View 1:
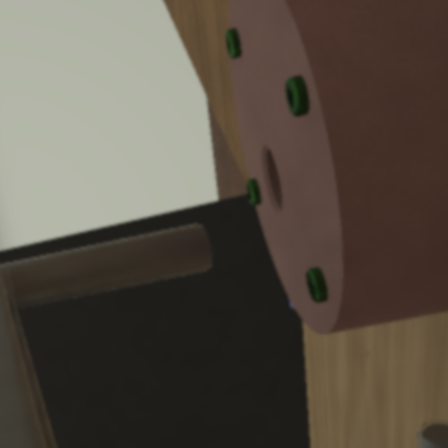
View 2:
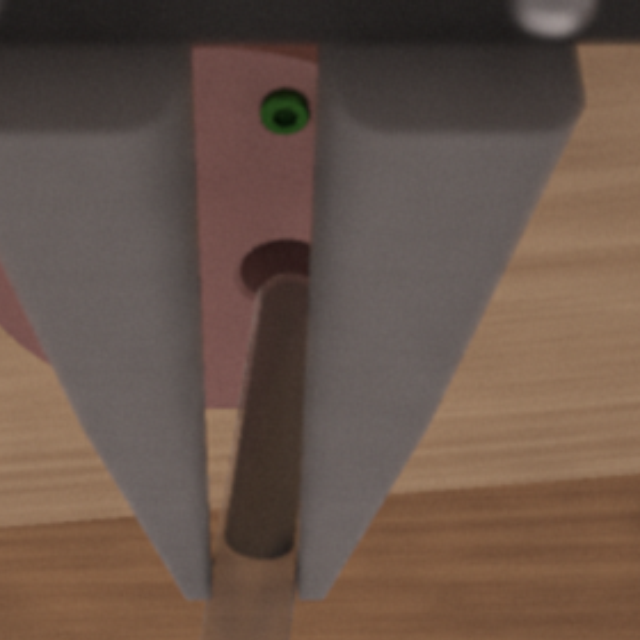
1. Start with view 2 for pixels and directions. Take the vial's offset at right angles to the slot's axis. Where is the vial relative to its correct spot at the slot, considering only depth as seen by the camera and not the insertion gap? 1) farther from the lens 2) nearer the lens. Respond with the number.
2

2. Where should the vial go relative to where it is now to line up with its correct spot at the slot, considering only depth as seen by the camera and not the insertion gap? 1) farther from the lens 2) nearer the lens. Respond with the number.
1

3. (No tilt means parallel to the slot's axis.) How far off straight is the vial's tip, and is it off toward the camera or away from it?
5.8°, away from the camera

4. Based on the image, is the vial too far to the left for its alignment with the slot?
No

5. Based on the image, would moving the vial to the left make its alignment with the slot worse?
No

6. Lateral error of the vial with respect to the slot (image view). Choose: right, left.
Right

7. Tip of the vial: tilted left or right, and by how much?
Right by 6.4°
